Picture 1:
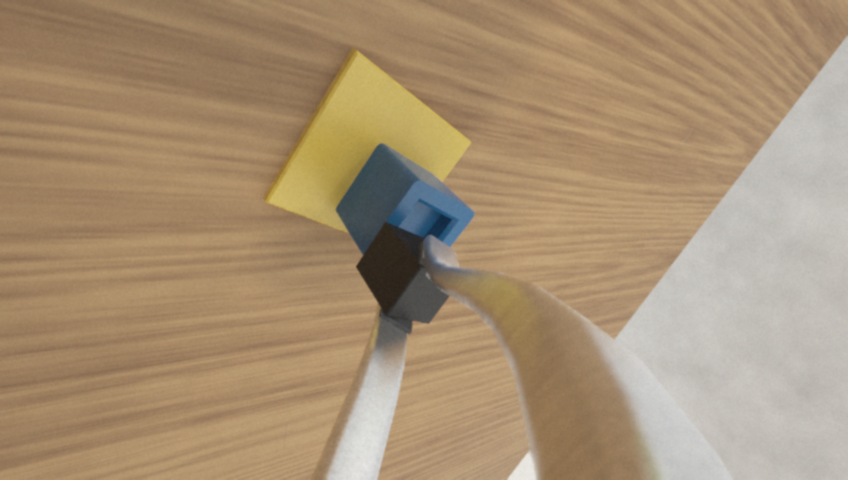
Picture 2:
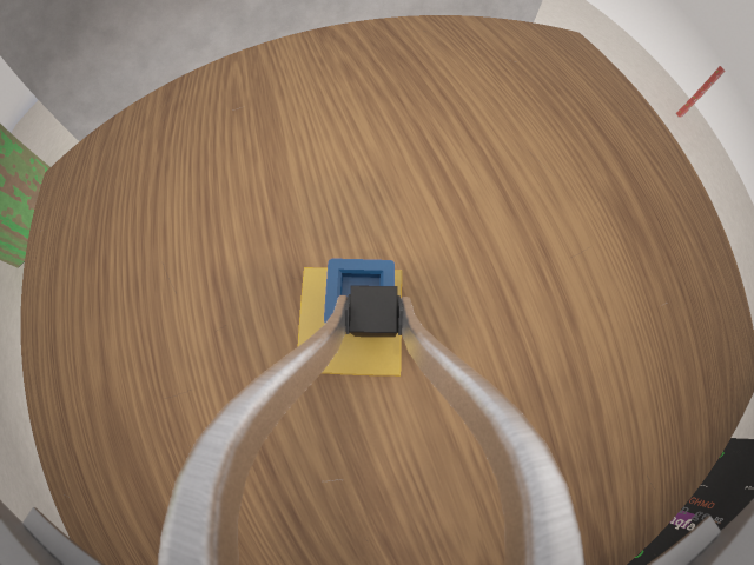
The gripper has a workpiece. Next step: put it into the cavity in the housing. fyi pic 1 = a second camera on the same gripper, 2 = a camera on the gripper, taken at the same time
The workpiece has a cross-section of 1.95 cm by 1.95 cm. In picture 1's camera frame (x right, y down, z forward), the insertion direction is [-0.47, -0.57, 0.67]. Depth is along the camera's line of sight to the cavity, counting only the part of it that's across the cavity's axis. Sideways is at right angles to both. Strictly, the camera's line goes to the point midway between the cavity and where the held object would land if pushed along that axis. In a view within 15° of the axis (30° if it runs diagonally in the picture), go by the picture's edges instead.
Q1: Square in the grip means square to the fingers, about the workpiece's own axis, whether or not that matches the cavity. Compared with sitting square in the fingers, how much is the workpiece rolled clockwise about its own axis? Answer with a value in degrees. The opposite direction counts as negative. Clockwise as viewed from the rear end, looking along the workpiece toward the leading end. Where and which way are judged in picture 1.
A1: 0.0
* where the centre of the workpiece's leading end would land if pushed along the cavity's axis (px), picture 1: (383, 240)
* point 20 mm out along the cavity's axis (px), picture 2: (358, 281)
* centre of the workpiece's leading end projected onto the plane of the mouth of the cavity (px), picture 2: (375, 319)
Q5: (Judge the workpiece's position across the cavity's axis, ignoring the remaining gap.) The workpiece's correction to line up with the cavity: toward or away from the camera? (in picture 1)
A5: Away
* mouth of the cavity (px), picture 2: (359, 291)
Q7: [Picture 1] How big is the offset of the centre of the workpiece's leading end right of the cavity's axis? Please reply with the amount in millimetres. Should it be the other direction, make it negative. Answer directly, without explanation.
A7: -13.3
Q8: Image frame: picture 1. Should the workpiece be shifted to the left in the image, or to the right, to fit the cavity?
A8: It should be shifted to the right.
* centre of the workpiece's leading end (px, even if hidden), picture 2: (375, 317)
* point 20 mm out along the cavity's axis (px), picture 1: (448, 264)
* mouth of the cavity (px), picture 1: (422, 234)
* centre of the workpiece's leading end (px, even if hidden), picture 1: (390, 251)
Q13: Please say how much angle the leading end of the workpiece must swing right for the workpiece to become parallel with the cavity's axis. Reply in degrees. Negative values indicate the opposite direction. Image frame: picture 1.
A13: 1.6
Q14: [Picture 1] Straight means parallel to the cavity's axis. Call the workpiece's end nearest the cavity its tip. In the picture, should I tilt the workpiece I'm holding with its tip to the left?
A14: No
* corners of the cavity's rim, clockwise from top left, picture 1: (419, 203), (454, 221), (424, 261), (387, 247)
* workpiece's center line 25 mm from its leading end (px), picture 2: (373, 309)
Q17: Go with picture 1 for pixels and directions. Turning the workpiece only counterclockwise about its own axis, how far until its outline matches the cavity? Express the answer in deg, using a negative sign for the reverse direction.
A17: -0.6
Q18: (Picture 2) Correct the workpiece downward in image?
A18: No
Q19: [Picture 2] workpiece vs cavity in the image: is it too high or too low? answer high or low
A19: low
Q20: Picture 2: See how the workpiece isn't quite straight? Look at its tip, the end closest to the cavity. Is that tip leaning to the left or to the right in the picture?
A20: Right
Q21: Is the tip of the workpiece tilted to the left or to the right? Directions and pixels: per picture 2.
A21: The tip is tilted to the right.
